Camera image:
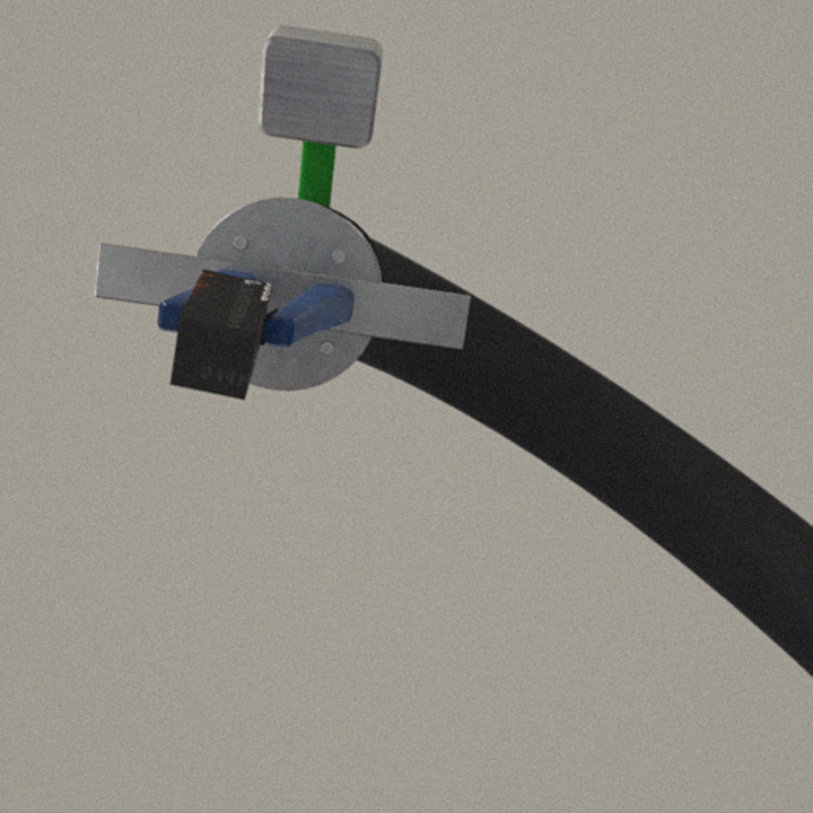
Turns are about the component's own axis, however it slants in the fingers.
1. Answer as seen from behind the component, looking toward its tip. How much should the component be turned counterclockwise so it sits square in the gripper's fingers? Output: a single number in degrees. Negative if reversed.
-6
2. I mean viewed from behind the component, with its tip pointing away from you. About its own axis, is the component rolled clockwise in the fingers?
No
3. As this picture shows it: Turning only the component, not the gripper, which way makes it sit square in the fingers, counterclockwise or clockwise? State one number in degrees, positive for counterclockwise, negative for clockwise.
6
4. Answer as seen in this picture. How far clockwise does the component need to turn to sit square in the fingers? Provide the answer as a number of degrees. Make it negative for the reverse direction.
-6
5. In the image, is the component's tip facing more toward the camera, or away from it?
Toward
